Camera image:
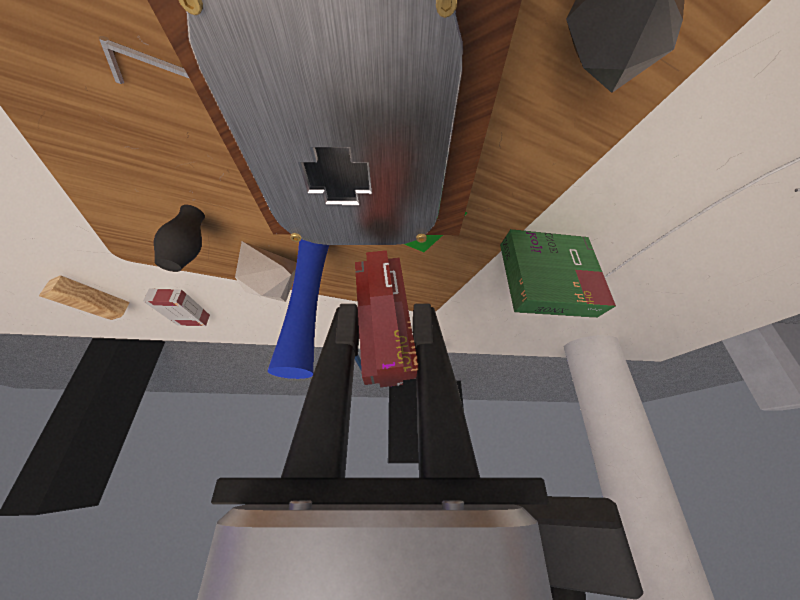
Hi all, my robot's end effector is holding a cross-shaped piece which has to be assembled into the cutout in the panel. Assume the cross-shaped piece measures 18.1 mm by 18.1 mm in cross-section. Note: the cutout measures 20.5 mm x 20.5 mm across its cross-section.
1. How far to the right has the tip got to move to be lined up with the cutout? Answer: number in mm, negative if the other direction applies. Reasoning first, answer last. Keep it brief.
Tip at [377, 266], cutout at [336, 178]
Gap along the axis ≈ 9.5 mm
Pushed straight in, it lands at [378, 248]
Its miss has a component of 47.1 px to the right
Scale that way ≈ 2.69 px/mm
Offset = 47.1 / 2.69 = 17.5 mm
Answer: -17.5

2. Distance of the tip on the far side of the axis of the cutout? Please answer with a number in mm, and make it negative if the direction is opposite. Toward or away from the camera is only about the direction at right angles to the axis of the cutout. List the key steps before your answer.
Tip at [377, 266], cutout at [336, 178]
Gap along the axis ≈ 9.5 mm
Pushed straight in, it lands at [378, 248]
Its miss has a component of 62.7 px further from the camera
Scale that way ≈ 1.91 px/mm
Offset = 62.7 / 1.91 = 32.8 mm
Answer: 32.8

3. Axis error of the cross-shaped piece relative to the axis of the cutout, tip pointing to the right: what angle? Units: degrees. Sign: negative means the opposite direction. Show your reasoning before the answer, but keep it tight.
Tip at [377, 266]
30 mm back along its center line: [385, 330]
If it were straight, that would be at [374, 333]
The difference has a component of 9.6 px to the right
At about 2.76 px/mm, that's 9.6 / 2.76 = 3.5 mm
Its back end leans asin(3.5 / 30) = 7° that way, so its tip points to the left
Answer: -7

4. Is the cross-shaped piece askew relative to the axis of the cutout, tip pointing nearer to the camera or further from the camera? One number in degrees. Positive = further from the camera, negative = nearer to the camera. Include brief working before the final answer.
Tip at [377, 266]
30 mm back along its center line: [385, 330]
If it were straight, that would be at [374, 333]
The difference has a component of 3.1 px nearer to the camera
At about 1.12 px/mm, that's 3.1 / 1.12 = 2.8 mm
Its back end leans asin(2.8 / 30) = 5° that way, so its tip points further from the camera
Answer: 5

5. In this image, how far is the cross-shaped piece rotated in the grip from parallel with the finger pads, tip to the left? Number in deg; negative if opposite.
7

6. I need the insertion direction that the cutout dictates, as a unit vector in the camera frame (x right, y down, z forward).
[0.00, -0.87, 0.49]

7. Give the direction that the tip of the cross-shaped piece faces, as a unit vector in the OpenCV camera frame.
[-0.13, -0.83, 0.54]
